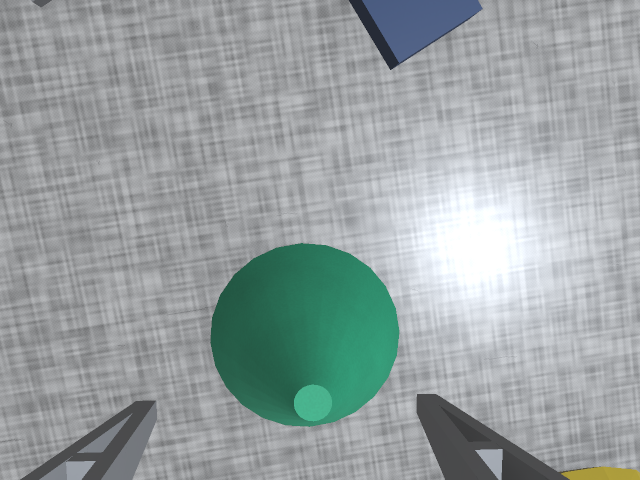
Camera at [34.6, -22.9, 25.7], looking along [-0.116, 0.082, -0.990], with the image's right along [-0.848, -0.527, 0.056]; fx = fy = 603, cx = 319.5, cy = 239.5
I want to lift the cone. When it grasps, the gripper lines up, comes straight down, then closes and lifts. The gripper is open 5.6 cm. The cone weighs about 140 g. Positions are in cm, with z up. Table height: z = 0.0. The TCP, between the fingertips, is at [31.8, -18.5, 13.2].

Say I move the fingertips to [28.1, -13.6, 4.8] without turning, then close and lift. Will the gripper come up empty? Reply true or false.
true

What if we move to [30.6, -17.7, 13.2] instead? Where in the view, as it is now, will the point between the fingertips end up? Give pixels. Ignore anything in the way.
[316, 462]

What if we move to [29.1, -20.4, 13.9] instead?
[450, 407]
